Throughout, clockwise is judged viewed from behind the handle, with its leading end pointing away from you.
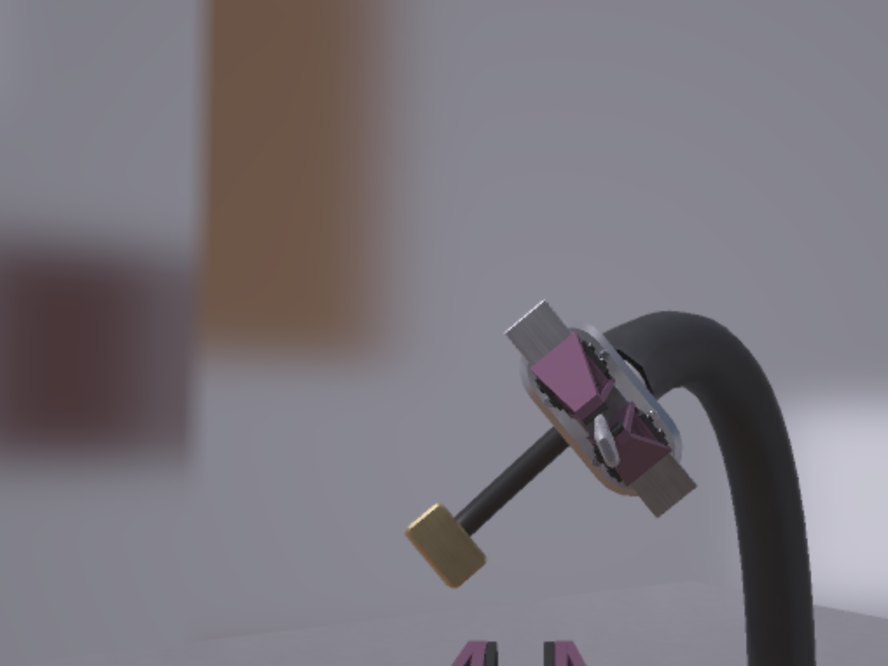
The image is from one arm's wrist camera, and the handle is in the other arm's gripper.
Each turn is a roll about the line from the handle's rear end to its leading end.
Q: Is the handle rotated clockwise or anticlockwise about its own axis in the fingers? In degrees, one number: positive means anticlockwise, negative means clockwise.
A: 16
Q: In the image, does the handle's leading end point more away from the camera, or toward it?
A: toward
